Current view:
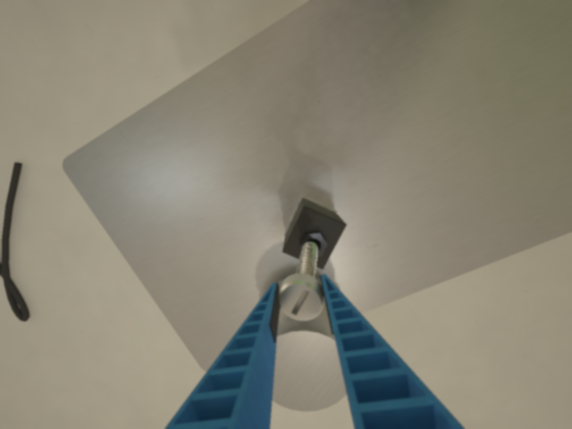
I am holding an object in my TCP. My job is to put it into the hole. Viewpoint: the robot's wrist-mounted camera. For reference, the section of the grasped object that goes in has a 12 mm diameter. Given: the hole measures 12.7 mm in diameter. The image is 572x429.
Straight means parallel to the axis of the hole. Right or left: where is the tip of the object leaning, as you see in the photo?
right

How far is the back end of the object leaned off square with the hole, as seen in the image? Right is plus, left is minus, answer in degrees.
-8°

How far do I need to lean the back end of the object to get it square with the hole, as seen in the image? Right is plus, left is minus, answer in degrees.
8°

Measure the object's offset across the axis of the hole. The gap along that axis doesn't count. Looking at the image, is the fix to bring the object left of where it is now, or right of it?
The fix is to bring it right.
